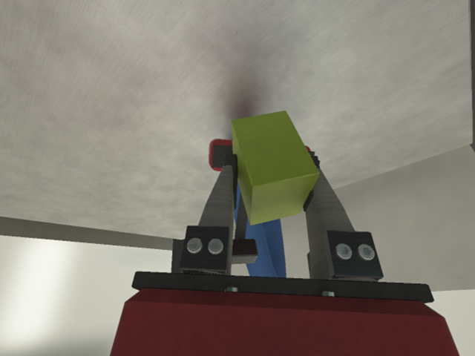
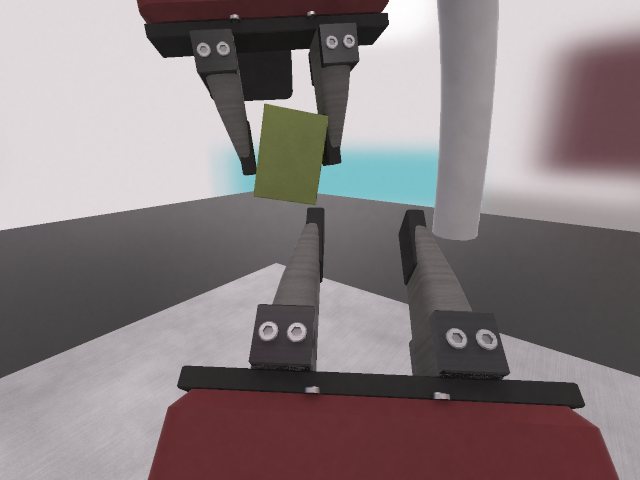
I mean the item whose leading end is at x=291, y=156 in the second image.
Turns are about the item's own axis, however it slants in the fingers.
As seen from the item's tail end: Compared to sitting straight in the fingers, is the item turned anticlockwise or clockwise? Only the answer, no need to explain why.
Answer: Anticlockwise
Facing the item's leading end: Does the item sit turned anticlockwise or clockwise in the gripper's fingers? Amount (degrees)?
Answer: 16° clockwise
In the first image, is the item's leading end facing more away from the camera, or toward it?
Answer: Away
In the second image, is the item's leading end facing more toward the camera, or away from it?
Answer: Toward
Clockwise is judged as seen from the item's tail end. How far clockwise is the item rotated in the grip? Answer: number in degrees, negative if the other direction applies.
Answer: -16
